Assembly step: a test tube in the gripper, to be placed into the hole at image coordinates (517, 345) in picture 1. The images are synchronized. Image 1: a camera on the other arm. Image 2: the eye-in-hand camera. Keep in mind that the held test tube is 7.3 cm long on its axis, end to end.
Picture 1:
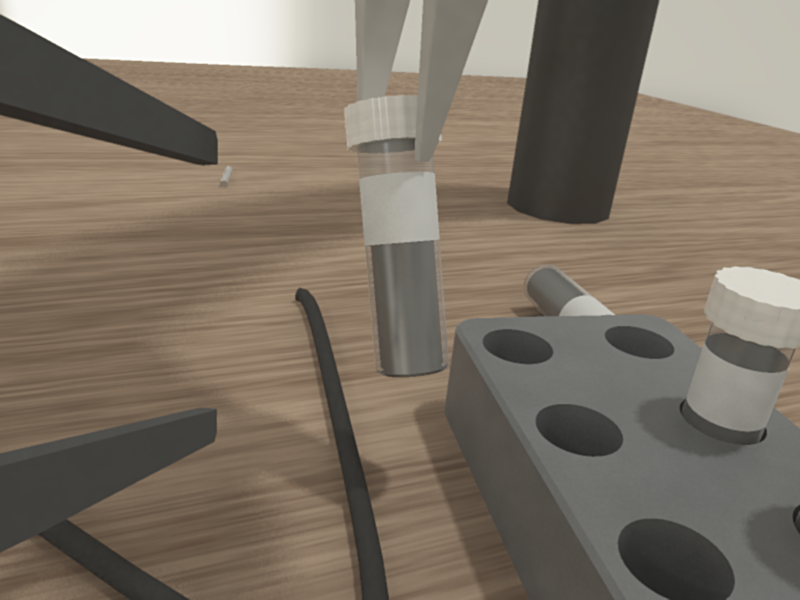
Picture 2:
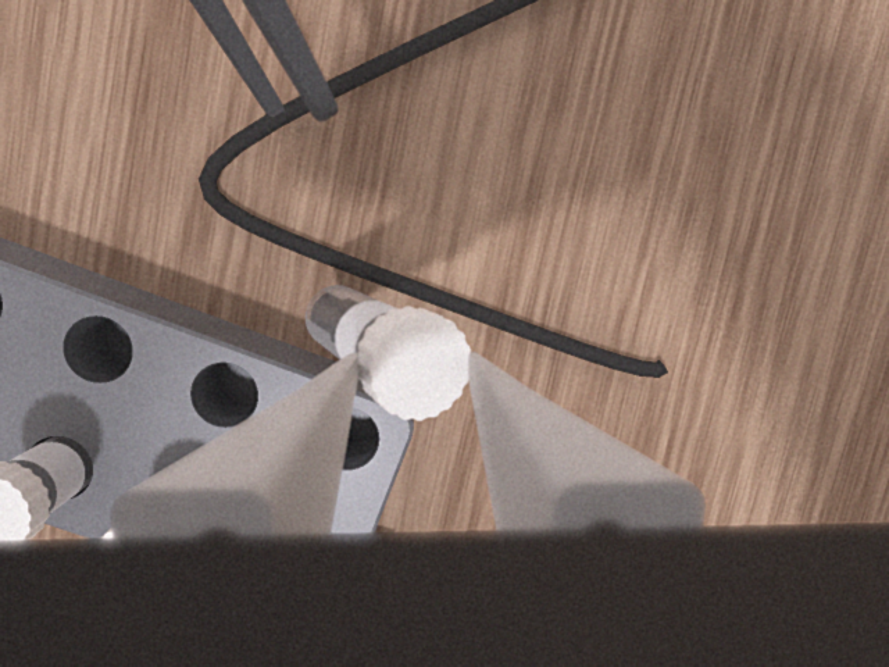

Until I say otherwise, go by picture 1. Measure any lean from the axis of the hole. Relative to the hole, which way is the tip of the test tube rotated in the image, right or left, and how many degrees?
Right, 12 degrees
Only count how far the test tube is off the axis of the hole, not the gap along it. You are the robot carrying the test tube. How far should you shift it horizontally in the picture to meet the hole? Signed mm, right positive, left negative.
+30.1 mm
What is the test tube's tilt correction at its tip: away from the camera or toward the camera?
The tip needs 19° away from the camera.
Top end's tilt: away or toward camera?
away
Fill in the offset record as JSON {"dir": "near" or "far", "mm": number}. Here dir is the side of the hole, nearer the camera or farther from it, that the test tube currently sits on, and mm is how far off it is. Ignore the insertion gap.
{"dir": "near", "mm": 31.5}
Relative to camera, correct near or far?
Far
